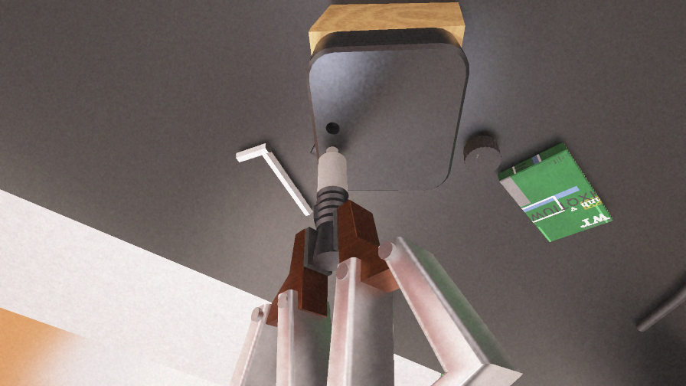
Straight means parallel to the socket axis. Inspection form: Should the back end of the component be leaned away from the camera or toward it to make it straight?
The back end should be leaned 7.5° toward the camera.
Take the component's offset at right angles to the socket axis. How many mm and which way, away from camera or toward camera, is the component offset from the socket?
10.7 mm away from the camera.
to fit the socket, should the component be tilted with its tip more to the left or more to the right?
right
